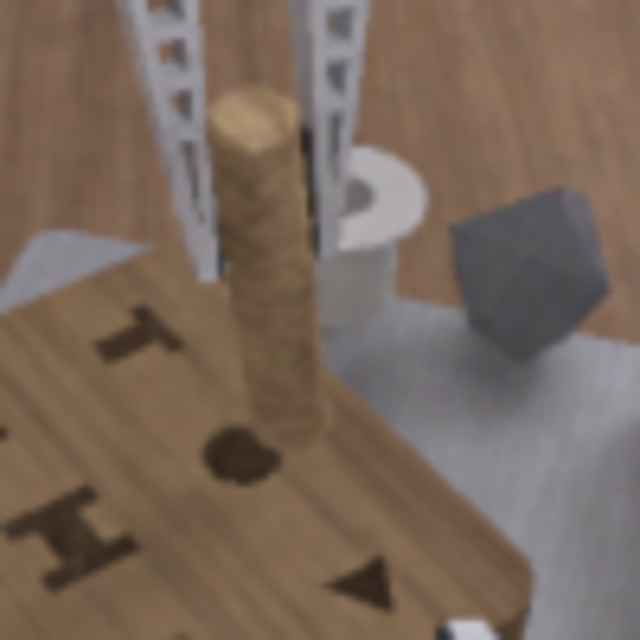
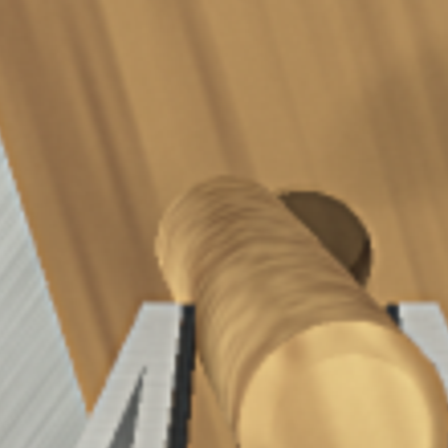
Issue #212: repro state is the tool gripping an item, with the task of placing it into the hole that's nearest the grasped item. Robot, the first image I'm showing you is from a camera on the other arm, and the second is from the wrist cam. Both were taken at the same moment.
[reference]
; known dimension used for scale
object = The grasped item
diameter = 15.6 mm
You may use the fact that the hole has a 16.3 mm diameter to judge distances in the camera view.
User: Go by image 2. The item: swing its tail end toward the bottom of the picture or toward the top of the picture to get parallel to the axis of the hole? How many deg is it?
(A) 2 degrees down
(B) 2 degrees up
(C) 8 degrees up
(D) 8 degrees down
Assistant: A
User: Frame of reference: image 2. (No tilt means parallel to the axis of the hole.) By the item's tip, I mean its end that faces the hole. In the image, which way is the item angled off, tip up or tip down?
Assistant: Tip down
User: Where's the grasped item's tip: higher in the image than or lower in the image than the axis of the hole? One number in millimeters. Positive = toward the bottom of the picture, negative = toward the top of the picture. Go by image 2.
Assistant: -4
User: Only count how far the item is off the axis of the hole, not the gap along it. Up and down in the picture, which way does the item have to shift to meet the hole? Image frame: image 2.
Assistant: Down
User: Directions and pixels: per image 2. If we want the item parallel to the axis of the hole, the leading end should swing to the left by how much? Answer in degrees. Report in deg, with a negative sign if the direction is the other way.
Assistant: -8
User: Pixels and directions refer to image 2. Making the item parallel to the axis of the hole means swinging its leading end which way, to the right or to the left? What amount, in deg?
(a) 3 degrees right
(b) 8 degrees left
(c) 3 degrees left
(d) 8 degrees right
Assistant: d
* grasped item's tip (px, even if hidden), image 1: (291, 427)
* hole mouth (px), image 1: (241, 453)
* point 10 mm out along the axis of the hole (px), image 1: (242, 419)
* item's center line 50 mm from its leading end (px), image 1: (268, 252)
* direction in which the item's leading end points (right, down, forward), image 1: [0.18, 0.63, 0.75]
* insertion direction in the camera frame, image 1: [0.05, 0.70, 0.71]
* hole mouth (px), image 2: (304, 259)
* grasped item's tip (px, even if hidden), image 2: (224, 241)
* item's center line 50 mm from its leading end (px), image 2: (285, 335)
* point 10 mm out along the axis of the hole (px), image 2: (304, 278)
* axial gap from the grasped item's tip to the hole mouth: 9 mm
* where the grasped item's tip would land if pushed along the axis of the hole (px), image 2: (227, 225)
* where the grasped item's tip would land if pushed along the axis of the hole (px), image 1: (289, 457)
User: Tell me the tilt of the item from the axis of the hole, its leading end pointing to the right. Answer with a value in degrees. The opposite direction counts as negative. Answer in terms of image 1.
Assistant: 7
